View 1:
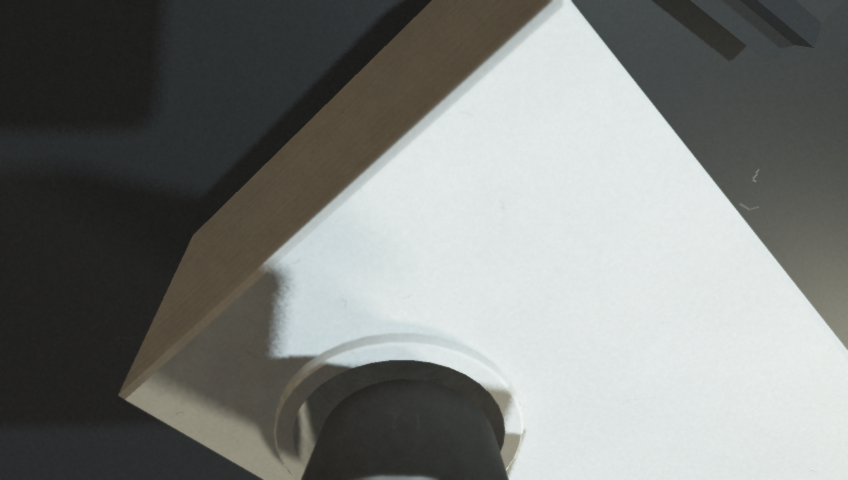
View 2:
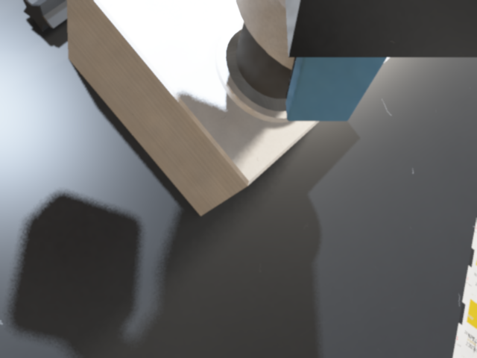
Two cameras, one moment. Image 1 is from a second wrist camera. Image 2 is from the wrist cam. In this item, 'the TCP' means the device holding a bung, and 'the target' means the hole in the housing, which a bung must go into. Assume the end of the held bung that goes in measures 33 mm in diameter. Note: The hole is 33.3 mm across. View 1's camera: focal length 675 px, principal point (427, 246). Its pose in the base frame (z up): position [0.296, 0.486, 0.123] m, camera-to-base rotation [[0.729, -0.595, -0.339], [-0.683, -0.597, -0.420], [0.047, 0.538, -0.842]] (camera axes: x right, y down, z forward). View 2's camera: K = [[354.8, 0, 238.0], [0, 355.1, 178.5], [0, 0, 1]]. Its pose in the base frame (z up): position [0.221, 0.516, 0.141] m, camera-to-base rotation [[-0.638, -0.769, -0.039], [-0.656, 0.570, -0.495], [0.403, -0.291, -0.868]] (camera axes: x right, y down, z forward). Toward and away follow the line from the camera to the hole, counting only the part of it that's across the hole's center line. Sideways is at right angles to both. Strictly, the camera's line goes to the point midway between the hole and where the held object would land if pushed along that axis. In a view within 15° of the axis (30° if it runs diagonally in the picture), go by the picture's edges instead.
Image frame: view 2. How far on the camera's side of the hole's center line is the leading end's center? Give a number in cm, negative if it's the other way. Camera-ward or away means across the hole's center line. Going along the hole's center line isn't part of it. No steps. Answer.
-0.13
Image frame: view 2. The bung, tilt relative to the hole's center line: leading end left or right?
right
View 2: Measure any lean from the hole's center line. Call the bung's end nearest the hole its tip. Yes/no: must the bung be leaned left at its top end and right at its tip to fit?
no
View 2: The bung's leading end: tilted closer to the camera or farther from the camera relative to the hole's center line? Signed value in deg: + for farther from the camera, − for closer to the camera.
+6
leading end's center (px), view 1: (407, 450)
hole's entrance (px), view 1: (399, 439)
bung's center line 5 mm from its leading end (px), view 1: (406, 474)
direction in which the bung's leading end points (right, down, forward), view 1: [0.01, -0.44, 0.90]
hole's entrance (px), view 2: (270, 67)
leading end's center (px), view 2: (274, 62)
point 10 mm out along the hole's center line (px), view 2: (285, 50)
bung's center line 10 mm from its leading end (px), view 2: (286, 44)
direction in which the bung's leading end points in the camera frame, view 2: [-0.30, 0.25, 0.92]
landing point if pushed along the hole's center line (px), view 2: (271, 65)
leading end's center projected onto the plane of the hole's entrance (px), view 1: (407, 441)
